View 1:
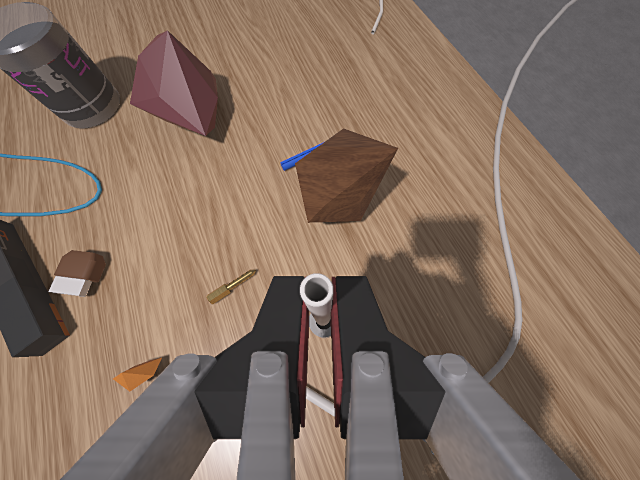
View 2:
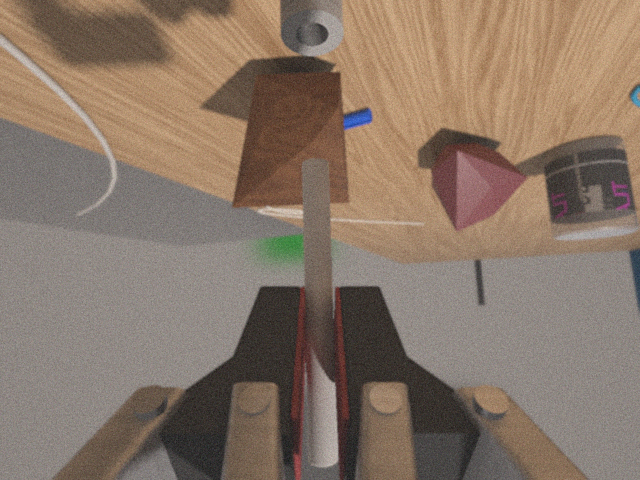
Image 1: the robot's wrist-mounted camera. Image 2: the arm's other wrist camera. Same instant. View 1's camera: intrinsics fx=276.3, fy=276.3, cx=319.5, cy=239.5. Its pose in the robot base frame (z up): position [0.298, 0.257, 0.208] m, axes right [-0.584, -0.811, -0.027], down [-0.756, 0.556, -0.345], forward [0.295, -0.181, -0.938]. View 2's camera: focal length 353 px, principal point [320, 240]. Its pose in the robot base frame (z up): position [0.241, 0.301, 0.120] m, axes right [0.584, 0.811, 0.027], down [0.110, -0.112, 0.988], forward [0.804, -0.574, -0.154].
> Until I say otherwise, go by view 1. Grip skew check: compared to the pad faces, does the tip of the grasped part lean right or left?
Right
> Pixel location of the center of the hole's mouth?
[323, 321]
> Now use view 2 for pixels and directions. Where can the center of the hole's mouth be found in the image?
[312, 34]
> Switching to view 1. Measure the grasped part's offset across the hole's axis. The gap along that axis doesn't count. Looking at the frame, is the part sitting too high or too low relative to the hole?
Too low
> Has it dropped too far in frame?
Yes
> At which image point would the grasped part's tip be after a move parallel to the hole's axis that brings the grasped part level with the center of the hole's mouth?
[323, 322]
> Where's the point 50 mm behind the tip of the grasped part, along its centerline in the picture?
[319, 300]
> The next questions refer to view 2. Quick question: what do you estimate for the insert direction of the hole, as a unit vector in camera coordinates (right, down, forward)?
[-0.03, -0.99, 0.15]
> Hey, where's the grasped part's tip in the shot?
[315, 163]
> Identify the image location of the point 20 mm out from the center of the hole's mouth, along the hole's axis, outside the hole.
[313, 106]
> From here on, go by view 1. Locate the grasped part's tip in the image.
[322, 317]
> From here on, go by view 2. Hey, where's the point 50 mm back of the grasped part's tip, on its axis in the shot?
[321, 380]
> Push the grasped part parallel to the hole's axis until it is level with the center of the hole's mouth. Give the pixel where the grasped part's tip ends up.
[312, 32]
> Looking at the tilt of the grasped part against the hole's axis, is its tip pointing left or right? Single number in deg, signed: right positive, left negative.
0
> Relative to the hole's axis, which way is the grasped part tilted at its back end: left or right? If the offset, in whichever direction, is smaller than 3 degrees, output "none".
none
